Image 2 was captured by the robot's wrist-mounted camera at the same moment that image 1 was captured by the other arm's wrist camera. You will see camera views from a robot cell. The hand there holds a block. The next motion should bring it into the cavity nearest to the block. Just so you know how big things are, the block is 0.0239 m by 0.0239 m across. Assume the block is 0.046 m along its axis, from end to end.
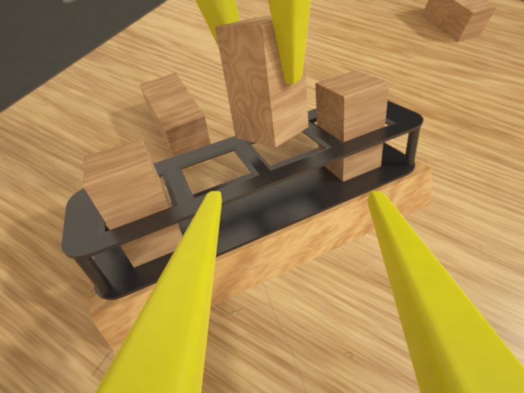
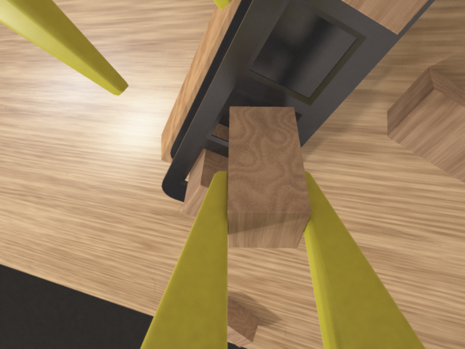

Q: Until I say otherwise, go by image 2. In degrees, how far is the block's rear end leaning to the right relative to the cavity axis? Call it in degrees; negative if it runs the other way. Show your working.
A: Leading end at (259, 129)
30 mm back along its center line: (263, 190)
If it were straight, that would be at (260, 186)
The difference has a component of 3.3 px to the right
At about 2.94 px/mm, that's 3.3 / 2.94 = 1.1 mm
Its rear end leans asin(1.1 / 30) = 2° that way, so its leading end points to the left
Final answer: +2
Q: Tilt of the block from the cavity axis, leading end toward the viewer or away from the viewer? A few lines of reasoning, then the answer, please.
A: Leading end at (259, 129)
30 mm back along its center line: (263, 190)
If it were straight, that would be at (260, 186)
The difference has a component of 4.7 px away from the viewer
At about 1.88 px/mm, that's 4.7 / 1.88 = 2.5 mm
Its rear end leans asin(2.5 / 30) = 5° that way, so its leading end points toward the viewer
Final answer: Toward
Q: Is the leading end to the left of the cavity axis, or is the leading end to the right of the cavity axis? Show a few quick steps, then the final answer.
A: Leading end at (259, 129), cavity at (251, 126)
Gap along the axis ≈ 8.5 mm
Pushed straight in, it lands at (259, 116)
Its miss has a component of 7.4 px to the right
Scale that way ≈ 2.35 px/mm
Offset = 7.4 / 2.35 = 3.1 mm
Final answer: Right
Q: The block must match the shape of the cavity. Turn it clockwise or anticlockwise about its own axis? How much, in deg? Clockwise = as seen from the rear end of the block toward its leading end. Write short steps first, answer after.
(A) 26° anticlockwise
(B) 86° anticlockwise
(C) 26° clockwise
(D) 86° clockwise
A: Across its leading end, its midline runs from (229, 129) to (289, 129)
Matched to the cavity, that would run from (232, 119) to (284, 138)
So it's rolled about 26° anticlockwise
Final answer: C
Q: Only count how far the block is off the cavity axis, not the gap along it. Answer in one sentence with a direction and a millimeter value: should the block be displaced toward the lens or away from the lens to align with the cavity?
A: It should be displaced 5.5 mm away from the lens.
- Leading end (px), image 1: (271, 132)
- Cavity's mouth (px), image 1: (286, 144)
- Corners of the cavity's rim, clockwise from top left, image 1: (249, 142), (297, 125), (326, 147), (272, 167)
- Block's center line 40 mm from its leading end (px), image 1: (260, 36)
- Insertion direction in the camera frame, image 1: [0.15, 0.77, 0.62]
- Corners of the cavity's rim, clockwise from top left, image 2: (238, 90), (296, 116), (263, 157), (210, 136)
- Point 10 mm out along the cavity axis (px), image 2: (251, 142)
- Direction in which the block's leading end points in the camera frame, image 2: [0.02, -0.79, 0.61]
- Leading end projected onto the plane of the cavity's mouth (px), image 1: (274, 148)
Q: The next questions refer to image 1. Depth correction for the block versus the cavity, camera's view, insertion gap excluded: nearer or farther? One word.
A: farther
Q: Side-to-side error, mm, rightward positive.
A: -5.9 mm
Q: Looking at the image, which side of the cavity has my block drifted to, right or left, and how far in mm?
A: Left, 5.9 mm
